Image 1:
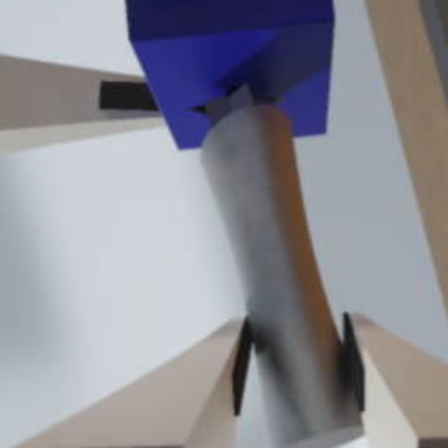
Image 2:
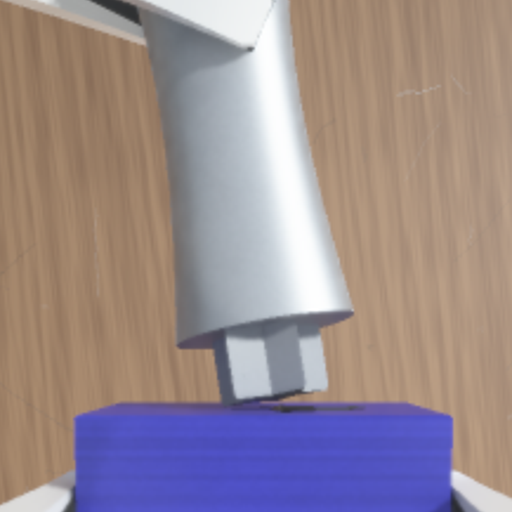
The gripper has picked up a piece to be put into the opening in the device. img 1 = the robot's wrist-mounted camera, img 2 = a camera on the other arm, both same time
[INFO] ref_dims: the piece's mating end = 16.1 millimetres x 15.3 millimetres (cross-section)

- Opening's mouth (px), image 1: (238, 110)
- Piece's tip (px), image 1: (236, 108)
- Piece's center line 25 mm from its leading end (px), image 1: (261, 207)
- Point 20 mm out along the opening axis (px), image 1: (247, 195)
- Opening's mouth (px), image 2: (305, 408)
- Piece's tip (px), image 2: (274, 397)
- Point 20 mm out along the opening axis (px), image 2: (306, 268)
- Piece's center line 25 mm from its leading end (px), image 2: (247, 226)
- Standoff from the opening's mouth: 1.7 mm
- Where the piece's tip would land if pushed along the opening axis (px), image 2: (274, 408)
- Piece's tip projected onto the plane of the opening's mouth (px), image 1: (235, 100)
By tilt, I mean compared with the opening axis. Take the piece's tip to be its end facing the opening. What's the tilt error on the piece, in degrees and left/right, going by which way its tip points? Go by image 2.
9° right
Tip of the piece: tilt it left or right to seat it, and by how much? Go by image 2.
Left by 9°
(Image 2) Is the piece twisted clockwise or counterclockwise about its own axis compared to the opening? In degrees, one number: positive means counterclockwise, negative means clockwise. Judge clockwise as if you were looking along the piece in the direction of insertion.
-22
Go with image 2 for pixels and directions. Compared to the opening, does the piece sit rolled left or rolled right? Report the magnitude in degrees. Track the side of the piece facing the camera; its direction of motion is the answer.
22° left
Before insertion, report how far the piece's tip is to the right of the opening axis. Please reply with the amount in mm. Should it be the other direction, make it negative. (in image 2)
-4.6
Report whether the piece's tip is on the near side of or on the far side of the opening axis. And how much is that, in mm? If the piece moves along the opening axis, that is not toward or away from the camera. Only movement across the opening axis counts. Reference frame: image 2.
0.3 mm to the near side
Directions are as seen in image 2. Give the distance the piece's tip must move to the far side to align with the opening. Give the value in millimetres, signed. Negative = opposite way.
+0.3
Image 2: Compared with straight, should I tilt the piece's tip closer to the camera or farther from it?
Farther from the camera.
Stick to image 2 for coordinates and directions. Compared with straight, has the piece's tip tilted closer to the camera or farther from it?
Closer to the camera.
